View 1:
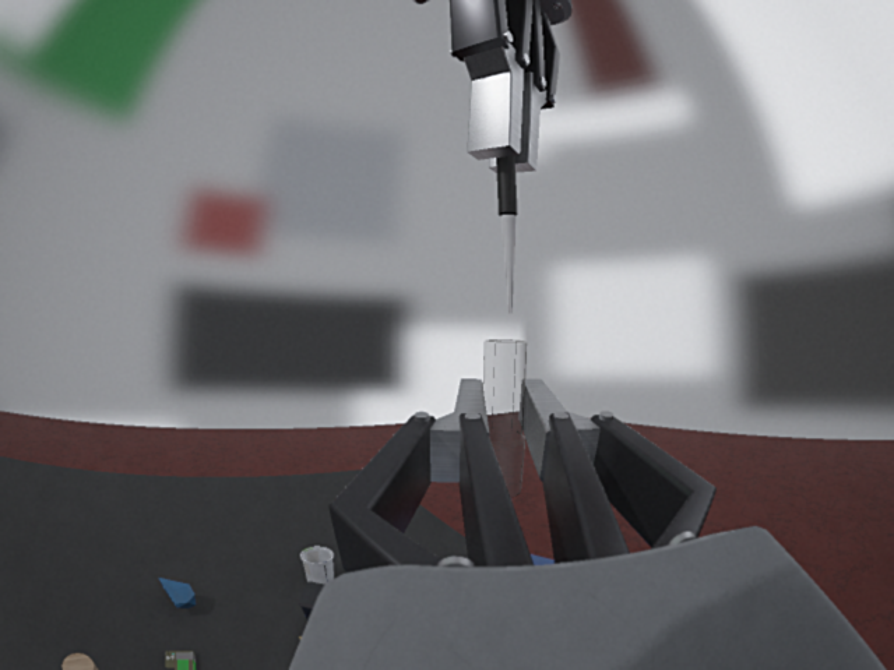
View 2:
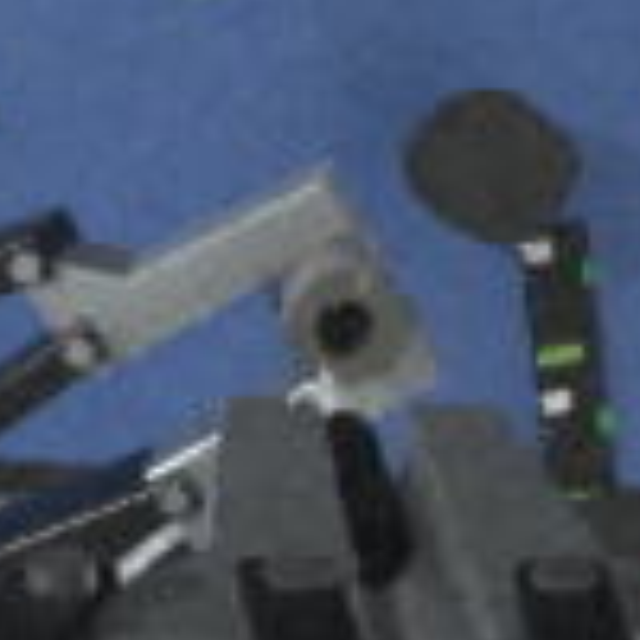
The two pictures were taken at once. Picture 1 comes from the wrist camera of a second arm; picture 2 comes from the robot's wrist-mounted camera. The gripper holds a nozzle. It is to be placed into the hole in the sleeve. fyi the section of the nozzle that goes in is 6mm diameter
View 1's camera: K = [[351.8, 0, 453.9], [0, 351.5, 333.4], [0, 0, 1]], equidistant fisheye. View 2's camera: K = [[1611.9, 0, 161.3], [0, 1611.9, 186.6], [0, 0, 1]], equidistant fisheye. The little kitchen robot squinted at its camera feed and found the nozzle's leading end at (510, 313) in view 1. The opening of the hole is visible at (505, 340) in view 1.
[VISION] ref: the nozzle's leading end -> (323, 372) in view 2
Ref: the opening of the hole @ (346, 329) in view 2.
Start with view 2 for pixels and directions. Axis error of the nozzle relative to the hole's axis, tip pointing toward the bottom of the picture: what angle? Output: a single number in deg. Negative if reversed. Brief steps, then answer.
Tip at (323, 372)
50 mm back along its center line: (349, 473)
If it were straight, that would be at (349, 488)
The difference has a component of 15.4 px toward the top of the picture
At about 9.56 px/mm, that's 15.4 / 9.56 = 1.6 mm
Its back end leans asin(1.6 / 50) = 2° that way, so its tip points toward the bottom of the picture
So: 2
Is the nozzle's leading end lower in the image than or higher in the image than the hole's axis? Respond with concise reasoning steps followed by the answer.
Tip at (323, 372), hole at (346, 329)
Gap along the axis ≈ 10.8 mm
Pushed straight in, it lands at (319, 353)
Its miss has a component of 24.1 px toward the bottom of the picture
Scale that way ≈ 7.17 px/mm
Offset = 24.1 / 7.17 = 3.4 mm
So: lower
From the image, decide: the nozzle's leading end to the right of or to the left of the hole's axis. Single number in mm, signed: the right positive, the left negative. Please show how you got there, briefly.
Tip at (323, 372), hole at (346, 329)
Gap along the axis ≈ 10.8 mm
Pushed straight in, it lands at (319, 353)
Its miss has a component of 26.4 px to the left
Scale that way ≈ 7.33 px/mm
Offset = 26.4 / 7.33 = 3.6 mm
So: -3.6
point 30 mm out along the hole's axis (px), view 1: (506, 263)
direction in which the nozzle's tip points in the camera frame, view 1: [0.01, 1.00, 0.05]
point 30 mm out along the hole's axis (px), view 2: (363, 382)
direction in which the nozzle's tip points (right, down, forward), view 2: [0.05, -0.09, 0.99]
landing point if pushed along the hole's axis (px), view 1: (509, 342)
